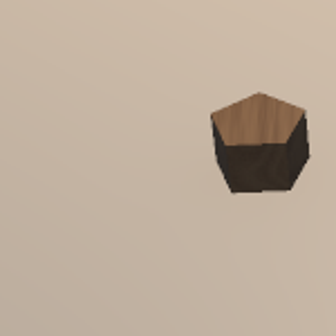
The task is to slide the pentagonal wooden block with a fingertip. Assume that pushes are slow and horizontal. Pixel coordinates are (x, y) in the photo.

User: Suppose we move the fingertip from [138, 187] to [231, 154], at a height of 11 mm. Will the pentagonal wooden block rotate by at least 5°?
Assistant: No
